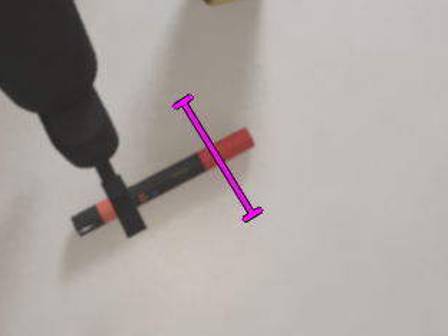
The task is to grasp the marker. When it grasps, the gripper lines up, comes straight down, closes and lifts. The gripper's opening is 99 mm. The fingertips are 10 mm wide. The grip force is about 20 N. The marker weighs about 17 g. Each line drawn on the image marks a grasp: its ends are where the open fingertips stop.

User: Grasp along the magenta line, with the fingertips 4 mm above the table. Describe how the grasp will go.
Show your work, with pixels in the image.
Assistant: Open fingertips: (183, 101) and (252, 214)
Way in: clear.
The fingers overlap it by 12 mm from their tips.
Width at the pads: 16 mm
Once gripped, the pads press on it head-on.
Weight: about 17 g
Center of mass: (164, 180), 42 mm horizontally from the middle of where it's gripped
The pads can hold that.
Answer: It's held firmly, and lifts cleanly.
